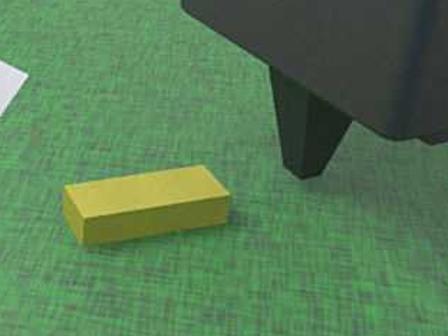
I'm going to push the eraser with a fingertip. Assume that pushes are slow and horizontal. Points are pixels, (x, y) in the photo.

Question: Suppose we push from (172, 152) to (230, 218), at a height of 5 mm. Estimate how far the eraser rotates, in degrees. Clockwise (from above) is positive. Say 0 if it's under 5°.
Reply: 47
